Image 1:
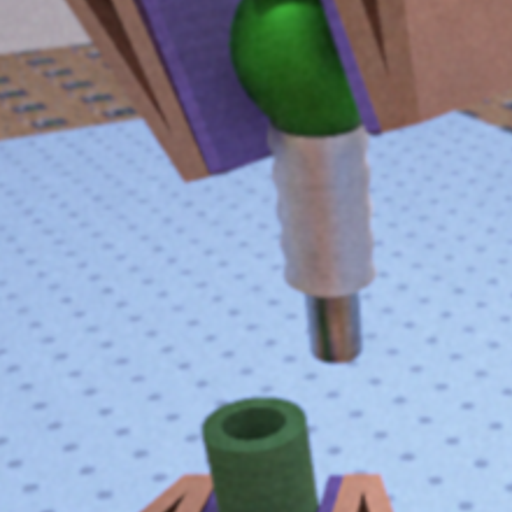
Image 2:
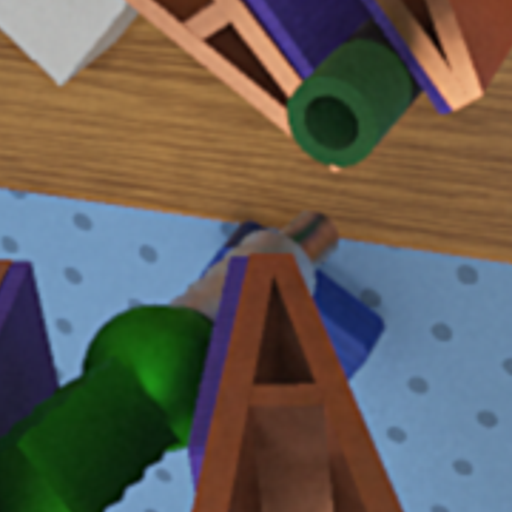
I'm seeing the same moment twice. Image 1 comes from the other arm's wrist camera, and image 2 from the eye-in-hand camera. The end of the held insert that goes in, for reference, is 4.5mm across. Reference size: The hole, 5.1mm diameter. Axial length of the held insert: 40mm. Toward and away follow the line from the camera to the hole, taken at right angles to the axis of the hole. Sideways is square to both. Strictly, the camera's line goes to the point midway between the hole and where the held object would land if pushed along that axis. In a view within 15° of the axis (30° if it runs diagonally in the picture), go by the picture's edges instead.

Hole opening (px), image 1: (254, 423)
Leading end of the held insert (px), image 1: (336, 350)
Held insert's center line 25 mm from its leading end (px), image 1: (311, 47)
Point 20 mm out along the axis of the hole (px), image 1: (210, 181)
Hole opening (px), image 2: (331, 123)
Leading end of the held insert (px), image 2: (317, 232)
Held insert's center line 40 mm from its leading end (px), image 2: (24, 499)
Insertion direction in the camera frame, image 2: [0.36, -0.53, 0.77]
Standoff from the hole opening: 2.6 mm
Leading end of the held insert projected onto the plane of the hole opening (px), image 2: (329, 218)
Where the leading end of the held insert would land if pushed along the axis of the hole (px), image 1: (340, 377)

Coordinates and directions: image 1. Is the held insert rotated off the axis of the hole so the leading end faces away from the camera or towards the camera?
Away

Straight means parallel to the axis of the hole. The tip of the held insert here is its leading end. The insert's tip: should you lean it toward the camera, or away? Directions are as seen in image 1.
toward

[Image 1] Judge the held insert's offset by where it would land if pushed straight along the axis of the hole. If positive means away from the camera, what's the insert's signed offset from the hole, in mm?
+5.8 mm

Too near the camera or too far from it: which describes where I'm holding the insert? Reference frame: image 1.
Too far from it.

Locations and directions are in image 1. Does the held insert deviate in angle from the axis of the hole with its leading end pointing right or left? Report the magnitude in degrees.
Left, 1.4 degrees

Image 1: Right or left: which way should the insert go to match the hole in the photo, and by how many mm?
Left, 7.5 mm

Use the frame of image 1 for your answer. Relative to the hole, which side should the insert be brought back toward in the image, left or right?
Left

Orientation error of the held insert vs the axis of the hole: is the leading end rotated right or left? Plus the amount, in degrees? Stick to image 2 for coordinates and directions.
Right, 4.9 degrees

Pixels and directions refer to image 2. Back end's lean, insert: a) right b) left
b
